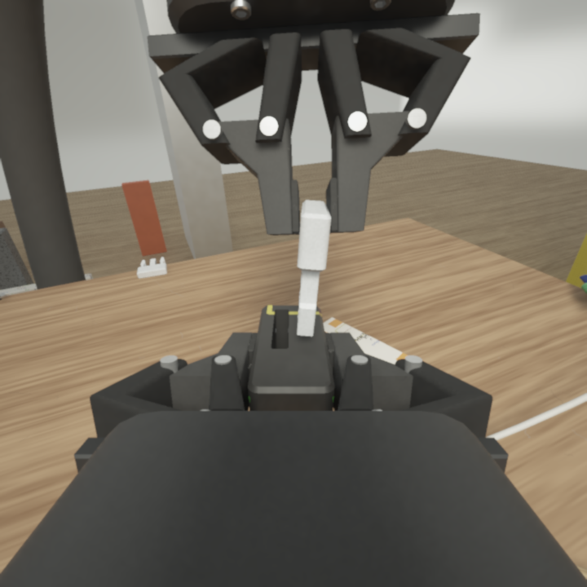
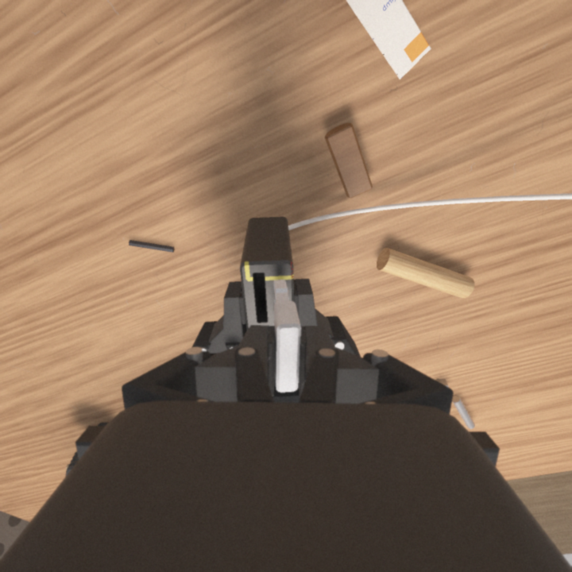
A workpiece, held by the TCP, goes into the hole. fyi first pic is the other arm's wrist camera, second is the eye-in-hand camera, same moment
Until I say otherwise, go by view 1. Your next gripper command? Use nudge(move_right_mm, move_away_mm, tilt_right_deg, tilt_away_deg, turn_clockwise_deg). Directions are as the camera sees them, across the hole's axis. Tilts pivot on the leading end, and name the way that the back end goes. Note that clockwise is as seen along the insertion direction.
nudge(-8.6, 0.5, -4, -1, -3)
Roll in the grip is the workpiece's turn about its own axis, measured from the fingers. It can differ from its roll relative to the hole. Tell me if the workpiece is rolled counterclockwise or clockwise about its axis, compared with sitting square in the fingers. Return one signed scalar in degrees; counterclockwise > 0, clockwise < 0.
-1
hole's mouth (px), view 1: (280, 326)
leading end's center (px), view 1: (305, 318)
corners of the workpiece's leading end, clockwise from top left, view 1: (298, 303), (312, 304), (313, 336), (296, 334)
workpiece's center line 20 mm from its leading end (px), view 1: (310, 263)
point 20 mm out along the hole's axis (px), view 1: (280, 274)
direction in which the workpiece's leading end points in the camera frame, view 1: [-0.07, 0.92, 0.38]
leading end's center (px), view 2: (279, 303)
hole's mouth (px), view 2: (260, 298)
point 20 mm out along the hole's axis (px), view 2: (259, 325)
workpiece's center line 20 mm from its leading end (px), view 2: (283, 330)
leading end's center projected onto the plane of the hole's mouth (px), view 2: (279, 299)
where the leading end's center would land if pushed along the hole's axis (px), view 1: (305, 327)
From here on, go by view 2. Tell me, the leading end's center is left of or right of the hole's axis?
right
